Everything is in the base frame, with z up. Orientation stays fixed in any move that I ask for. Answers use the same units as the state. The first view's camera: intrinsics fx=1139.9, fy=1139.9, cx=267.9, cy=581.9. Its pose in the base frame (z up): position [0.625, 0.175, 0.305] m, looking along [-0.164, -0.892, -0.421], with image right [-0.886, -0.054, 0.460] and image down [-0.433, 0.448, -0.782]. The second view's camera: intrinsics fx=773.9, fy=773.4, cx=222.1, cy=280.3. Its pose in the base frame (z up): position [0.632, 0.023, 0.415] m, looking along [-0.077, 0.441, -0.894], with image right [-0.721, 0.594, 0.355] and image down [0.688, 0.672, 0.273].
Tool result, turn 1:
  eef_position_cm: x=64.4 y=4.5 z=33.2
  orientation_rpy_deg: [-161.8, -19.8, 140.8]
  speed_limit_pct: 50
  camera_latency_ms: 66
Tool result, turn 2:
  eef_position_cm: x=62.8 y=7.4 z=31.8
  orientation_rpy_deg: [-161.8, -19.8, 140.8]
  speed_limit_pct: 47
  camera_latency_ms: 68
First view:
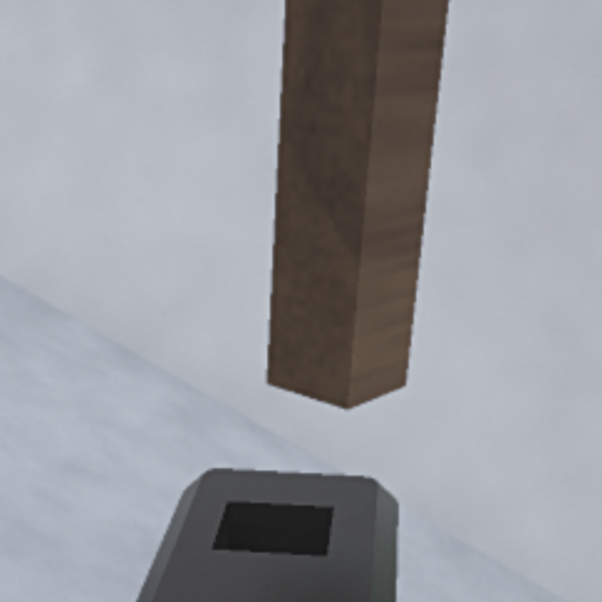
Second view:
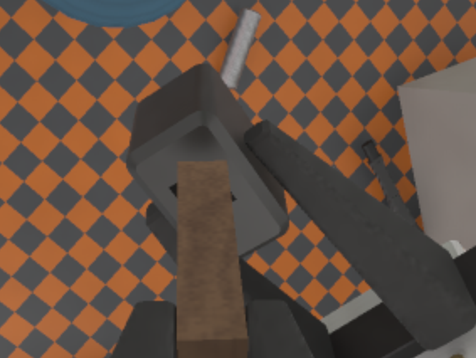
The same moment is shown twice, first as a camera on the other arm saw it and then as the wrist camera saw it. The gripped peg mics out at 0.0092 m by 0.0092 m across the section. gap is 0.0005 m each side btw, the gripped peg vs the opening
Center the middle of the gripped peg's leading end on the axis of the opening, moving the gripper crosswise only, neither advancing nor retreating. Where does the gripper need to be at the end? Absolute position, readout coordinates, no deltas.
x=63.2 y=8.1 z=31.5
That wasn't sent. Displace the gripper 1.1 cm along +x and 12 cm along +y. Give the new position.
x=63.9 y=19.4 z=31.8
